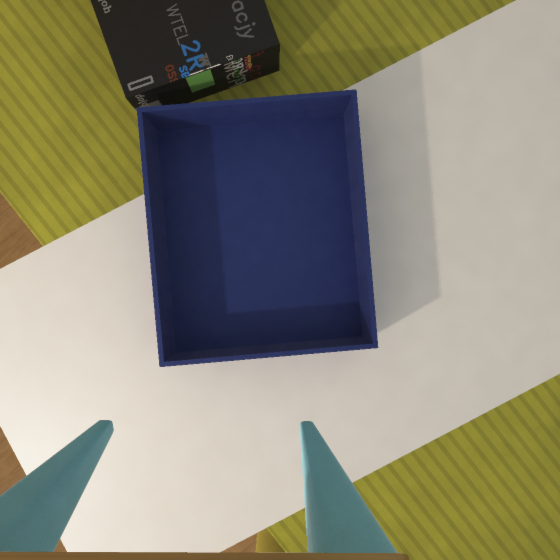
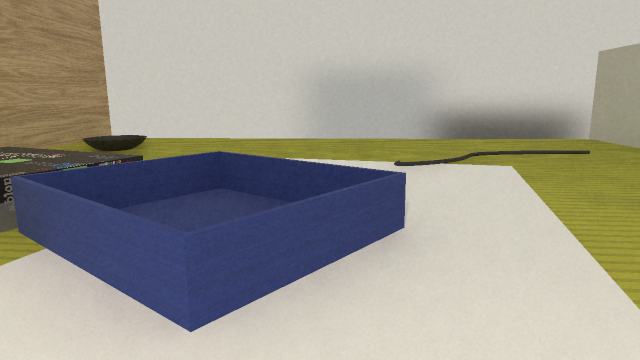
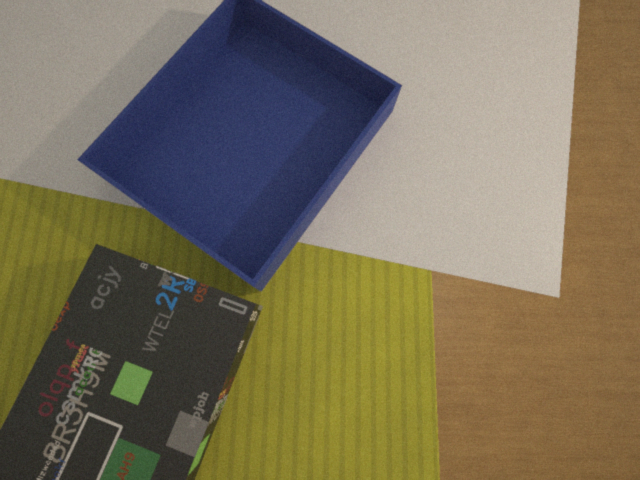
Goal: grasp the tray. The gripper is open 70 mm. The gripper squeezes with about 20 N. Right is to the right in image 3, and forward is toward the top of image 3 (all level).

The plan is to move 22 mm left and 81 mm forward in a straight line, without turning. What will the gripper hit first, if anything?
Nothing
